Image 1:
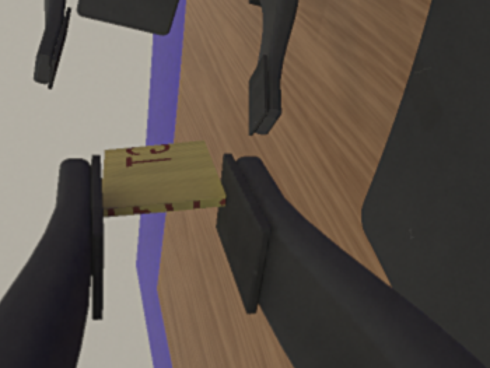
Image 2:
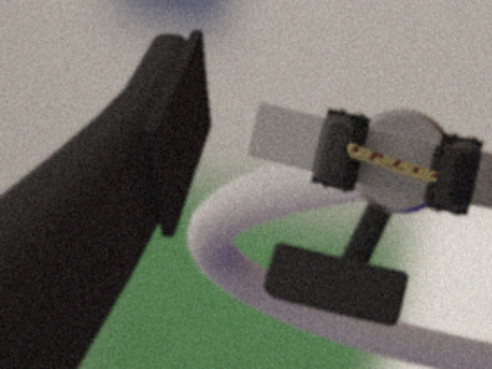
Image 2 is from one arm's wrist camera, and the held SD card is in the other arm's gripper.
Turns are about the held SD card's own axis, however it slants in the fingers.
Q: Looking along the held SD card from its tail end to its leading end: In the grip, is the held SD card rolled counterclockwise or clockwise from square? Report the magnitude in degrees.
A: 6 deg counterclockwise
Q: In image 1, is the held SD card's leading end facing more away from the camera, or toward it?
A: away
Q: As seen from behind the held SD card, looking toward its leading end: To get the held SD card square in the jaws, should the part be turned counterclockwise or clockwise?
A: clockwise
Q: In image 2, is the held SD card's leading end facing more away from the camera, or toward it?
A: toward
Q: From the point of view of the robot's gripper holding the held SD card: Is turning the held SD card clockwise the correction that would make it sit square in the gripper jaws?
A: yes
